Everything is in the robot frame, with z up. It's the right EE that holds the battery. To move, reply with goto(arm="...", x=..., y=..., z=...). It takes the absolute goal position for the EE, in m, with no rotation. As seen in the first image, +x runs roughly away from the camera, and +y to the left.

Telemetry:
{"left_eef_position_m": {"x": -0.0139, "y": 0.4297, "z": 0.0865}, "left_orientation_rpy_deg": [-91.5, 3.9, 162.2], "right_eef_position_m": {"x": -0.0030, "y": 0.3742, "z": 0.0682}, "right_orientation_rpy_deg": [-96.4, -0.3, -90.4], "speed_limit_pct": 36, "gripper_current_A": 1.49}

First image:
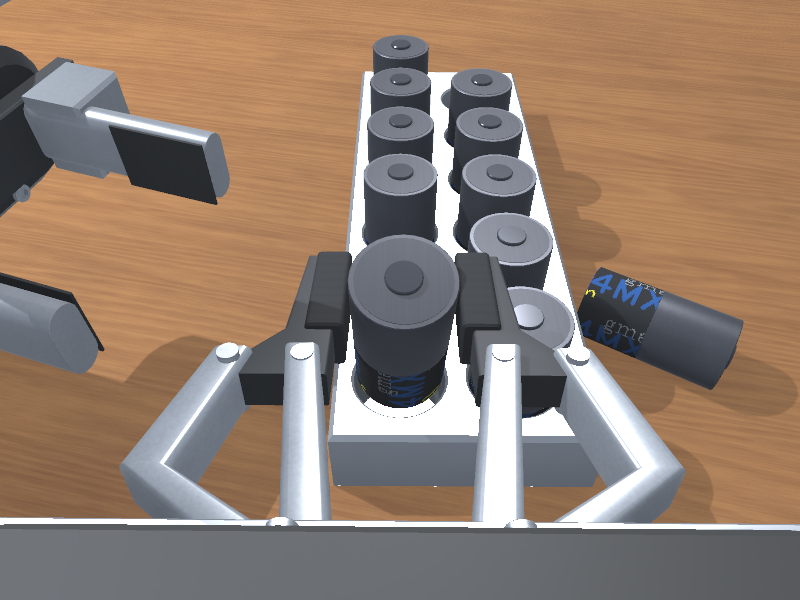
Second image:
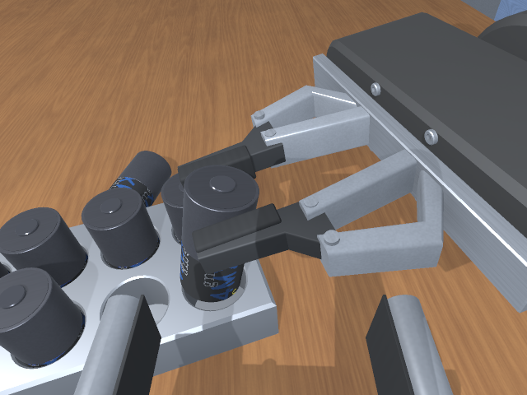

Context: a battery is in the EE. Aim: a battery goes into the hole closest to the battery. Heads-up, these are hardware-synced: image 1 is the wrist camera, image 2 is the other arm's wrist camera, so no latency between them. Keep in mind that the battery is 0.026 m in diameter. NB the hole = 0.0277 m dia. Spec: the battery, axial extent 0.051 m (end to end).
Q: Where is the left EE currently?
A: {"x": -0.0139, "y": 0.4297, "z": 0.0865}

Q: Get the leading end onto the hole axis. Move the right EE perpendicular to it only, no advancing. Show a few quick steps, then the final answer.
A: Now at {"x": -0.0030, "y": 0.3742, "z": 0.0682}
Move by {"x": -0.0012, "y": 0.0001, "z": 0.0000}
x: -0.0030 - 0.0012 = -0.0042
y: 0.3742 + 0.0001 = 0.3743
z: 0.0682 + 0.0000 = 0.0682
Answer: goto(arm="right", x=-0.0042, y=0.3743, z=0.0682)

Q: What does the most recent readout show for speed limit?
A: 36%

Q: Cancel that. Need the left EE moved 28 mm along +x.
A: goto(arm="left", x=0.0141, y=0.4297, z=0.0865)
